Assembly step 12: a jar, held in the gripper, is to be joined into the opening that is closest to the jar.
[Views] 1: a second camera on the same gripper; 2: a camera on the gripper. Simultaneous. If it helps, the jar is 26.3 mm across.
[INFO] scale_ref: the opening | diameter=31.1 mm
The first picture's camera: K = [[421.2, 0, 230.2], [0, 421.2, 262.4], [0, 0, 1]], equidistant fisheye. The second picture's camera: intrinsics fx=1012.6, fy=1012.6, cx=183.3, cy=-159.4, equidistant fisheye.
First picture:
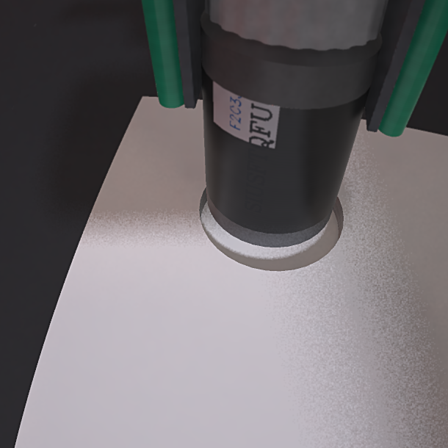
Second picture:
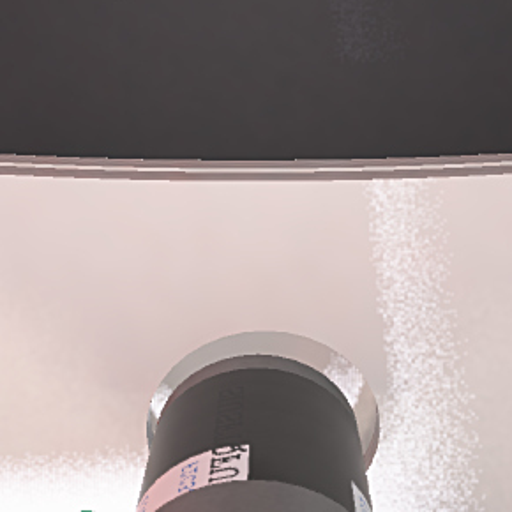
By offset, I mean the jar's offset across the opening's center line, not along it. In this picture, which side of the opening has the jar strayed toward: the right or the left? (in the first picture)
It has strayed toward the left.
